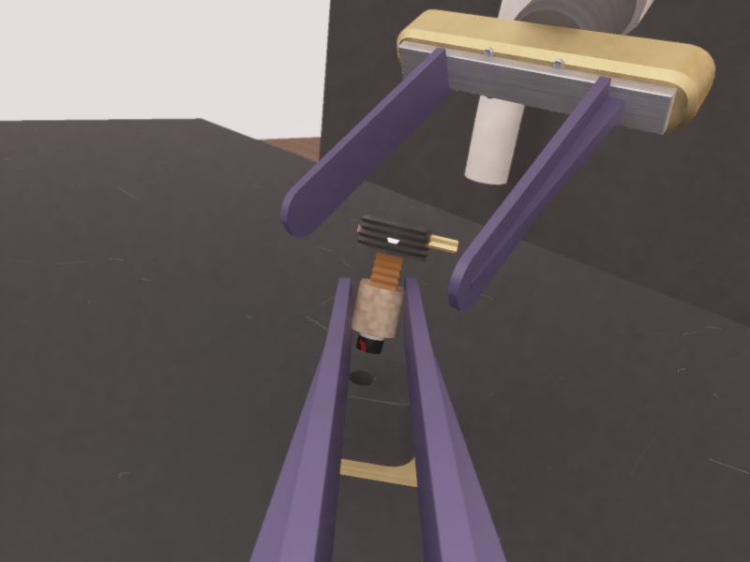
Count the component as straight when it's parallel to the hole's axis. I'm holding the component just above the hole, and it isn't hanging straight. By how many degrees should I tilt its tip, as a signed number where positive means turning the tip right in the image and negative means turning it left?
6°

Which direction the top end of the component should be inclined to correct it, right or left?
It should be inclined to the left.

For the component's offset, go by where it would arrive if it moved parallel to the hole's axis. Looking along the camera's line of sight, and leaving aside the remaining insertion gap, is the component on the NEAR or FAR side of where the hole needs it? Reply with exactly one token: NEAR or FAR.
NEAR

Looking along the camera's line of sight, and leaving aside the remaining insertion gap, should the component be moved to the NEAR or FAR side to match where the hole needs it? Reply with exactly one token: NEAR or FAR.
FAR

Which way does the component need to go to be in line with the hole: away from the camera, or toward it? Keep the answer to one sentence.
It needs to go away from the camera.

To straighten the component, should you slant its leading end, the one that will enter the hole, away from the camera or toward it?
away

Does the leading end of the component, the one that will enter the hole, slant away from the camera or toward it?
toward

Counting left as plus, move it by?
1 mm

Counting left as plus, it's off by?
-1 mm
